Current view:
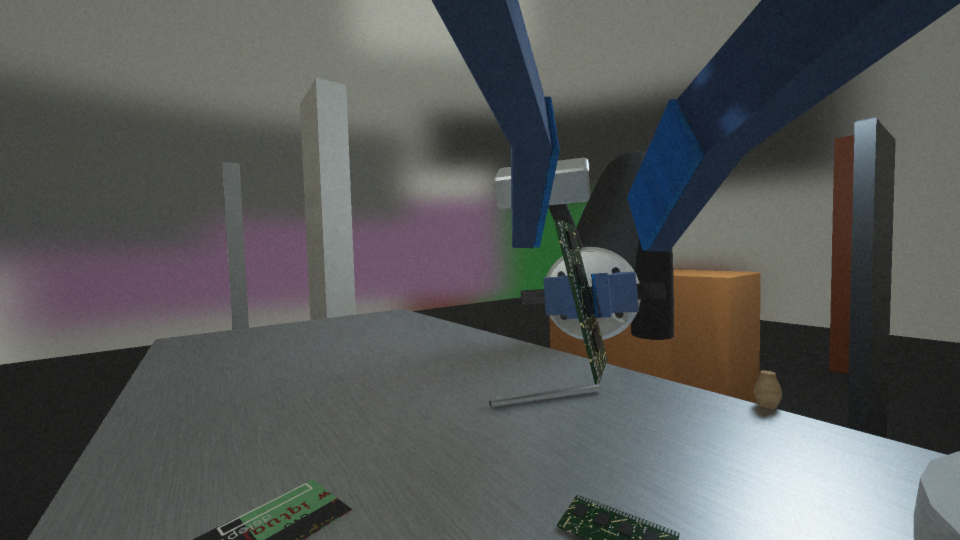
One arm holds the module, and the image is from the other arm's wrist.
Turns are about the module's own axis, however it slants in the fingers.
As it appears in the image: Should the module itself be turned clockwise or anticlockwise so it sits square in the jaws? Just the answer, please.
clockwise
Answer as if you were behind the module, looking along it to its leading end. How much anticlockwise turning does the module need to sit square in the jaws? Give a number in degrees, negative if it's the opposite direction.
9
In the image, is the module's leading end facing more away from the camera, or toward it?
toward
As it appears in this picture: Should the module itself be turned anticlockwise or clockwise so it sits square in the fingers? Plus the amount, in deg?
clockwise, 9°
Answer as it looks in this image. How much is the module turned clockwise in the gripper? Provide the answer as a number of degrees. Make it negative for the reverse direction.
-9
